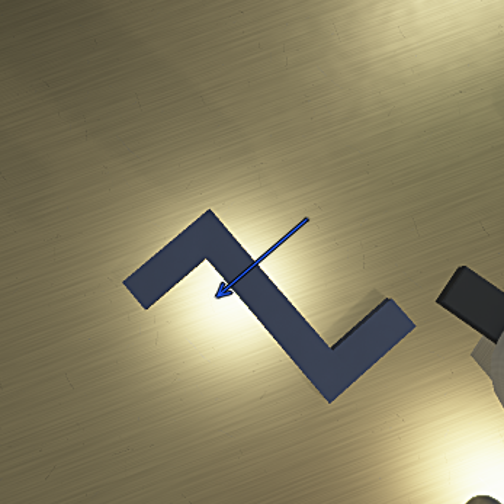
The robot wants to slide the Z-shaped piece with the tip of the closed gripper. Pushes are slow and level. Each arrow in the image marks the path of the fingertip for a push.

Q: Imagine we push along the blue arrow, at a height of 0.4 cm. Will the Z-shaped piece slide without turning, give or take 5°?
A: No.
